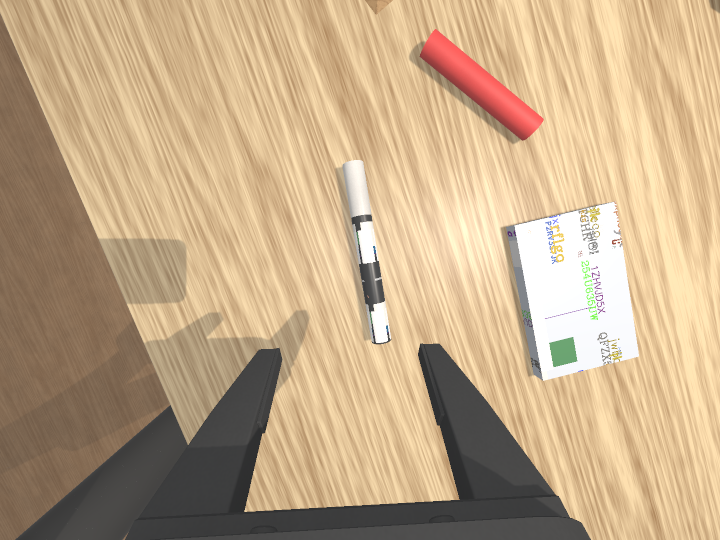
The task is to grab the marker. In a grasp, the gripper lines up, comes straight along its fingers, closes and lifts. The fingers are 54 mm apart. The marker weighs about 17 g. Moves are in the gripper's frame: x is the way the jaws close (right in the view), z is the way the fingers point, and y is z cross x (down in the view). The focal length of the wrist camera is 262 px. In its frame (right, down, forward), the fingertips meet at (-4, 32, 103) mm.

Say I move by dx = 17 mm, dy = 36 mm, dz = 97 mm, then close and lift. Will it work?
Yes.

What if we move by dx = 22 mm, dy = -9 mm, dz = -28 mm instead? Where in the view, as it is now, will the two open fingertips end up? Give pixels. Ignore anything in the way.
(334, 412) and (519, 405)

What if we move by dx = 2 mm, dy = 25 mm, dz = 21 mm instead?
(302, 351) and (407, 347)
